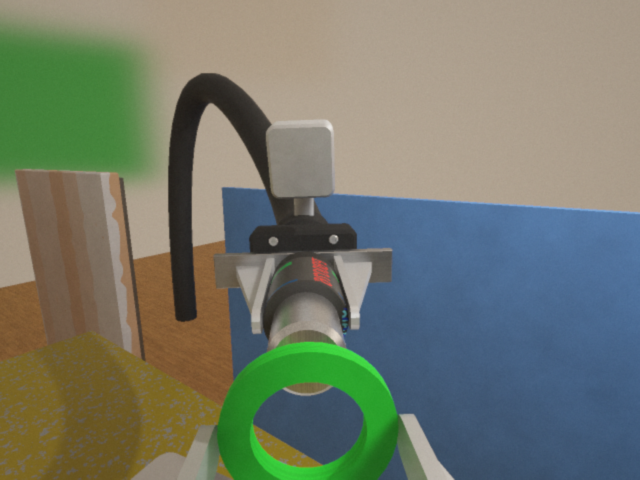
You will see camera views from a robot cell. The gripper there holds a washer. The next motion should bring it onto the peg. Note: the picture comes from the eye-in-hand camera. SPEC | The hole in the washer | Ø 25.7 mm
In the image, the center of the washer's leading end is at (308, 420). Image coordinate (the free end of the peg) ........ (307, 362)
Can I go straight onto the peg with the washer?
Yes. It's lined up and straight, so slide it straight on.
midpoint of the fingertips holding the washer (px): (308, 429)
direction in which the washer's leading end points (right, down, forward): [-0.06, -0.21, 0.98]
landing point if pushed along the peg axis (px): (307, 362)
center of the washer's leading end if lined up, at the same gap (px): (308, 420)
